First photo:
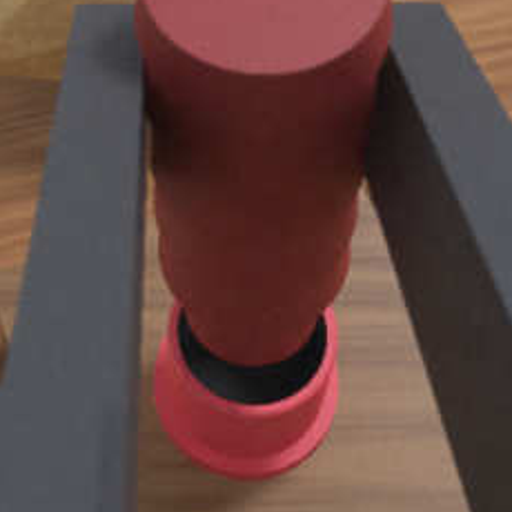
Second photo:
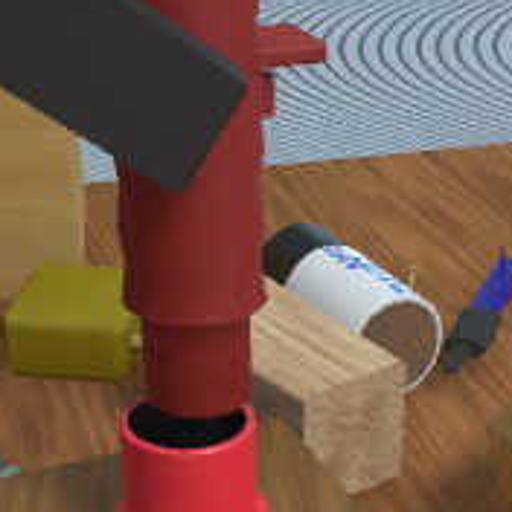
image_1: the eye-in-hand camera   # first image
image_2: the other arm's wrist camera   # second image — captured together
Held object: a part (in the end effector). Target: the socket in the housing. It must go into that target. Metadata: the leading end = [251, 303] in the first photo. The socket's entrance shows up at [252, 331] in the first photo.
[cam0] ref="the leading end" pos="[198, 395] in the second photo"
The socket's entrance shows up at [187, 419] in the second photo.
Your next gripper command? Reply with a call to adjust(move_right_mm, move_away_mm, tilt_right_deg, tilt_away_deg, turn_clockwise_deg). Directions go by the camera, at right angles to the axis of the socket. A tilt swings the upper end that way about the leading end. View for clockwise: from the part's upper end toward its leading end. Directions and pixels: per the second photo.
adjust(-2.2, -0.2, 0, -2, 0)
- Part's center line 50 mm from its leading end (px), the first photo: [258, 106]
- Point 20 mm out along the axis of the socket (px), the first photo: [260, 269]
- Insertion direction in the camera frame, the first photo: [0.01, 0.58, 0.81]
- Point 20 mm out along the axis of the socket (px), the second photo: [181, 310]
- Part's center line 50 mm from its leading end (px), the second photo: [185, 91]
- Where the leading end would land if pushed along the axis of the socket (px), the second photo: [199, 418]
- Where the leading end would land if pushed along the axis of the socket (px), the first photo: [249, 316]

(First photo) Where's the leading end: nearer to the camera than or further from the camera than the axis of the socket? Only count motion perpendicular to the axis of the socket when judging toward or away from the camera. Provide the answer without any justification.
Further

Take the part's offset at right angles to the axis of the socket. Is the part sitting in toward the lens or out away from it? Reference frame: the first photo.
out

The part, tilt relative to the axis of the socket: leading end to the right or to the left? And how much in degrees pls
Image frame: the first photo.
Right, 2°

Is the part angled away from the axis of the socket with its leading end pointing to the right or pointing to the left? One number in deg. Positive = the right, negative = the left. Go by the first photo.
2
